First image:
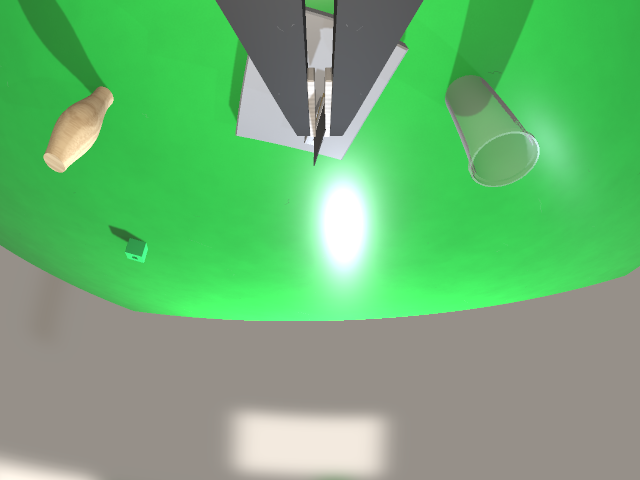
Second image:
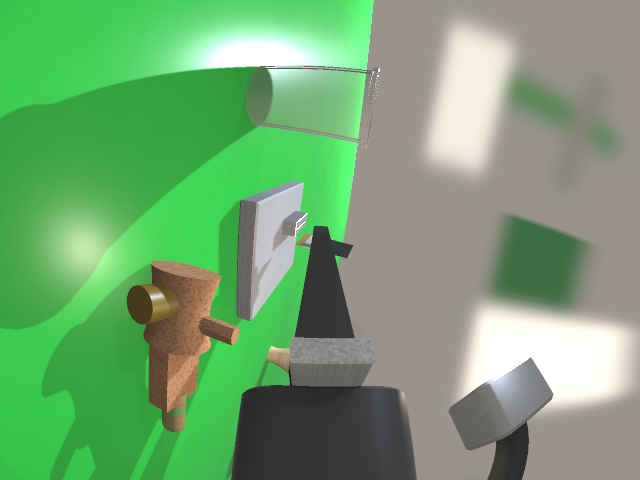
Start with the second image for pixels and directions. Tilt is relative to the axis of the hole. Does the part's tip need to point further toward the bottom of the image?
Yes
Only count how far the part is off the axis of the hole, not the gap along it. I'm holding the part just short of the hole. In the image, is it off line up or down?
down
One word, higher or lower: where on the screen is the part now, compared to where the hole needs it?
lower
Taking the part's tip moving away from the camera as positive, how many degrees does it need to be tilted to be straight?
-5.4°
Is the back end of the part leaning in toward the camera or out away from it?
toward
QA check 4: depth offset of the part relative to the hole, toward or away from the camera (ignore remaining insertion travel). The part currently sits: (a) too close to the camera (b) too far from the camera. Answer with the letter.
a
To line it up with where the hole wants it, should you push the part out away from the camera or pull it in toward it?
Push out
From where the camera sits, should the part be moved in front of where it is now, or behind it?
behind
